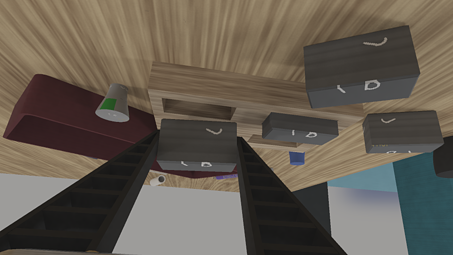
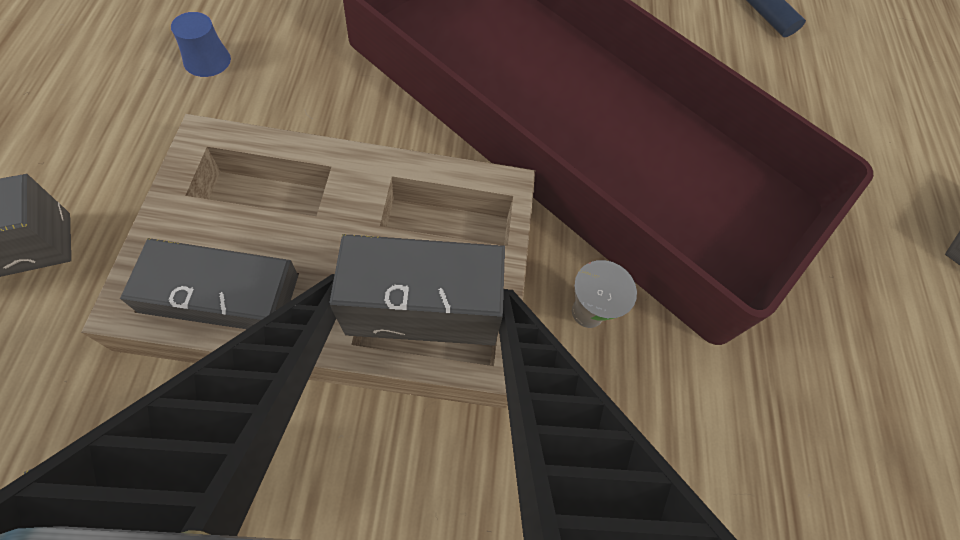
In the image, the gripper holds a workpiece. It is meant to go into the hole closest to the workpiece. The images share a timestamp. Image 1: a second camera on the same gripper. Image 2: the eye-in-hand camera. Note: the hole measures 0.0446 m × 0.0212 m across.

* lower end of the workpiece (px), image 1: (199, 126)
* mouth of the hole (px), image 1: (198, 110)
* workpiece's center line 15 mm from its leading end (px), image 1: (198, 149)
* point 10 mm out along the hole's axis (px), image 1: (197, 124)
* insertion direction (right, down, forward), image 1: [0.06, -0.93, 0.36]
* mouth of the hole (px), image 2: (428, 323)
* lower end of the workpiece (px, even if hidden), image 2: (423, 309)
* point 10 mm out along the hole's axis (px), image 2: (429, 312)
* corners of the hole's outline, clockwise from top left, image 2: (366, 283), (501, 303), (493, 366), (351, 345)
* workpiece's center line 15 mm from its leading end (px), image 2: (421, 289)
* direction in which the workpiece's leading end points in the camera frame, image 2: [-0.06, 0.43, 0.90]
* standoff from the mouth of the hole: 10.5 mm
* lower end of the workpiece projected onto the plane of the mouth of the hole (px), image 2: (423, 321)
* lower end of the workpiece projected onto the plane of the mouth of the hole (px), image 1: (201, 110)
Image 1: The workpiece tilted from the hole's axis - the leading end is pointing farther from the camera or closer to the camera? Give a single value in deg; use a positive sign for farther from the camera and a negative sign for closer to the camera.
1
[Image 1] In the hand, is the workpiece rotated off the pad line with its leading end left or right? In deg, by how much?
3 degrees left
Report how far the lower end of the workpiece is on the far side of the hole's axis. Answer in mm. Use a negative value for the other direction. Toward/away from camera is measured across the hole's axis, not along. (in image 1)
0.6
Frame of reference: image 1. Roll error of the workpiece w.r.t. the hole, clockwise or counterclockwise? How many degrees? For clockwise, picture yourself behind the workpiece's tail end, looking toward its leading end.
4 degrees counterclockwise
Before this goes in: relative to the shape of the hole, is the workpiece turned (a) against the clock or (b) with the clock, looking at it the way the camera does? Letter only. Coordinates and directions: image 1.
a
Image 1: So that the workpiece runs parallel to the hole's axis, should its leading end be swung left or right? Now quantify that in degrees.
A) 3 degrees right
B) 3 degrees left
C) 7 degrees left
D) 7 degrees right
A
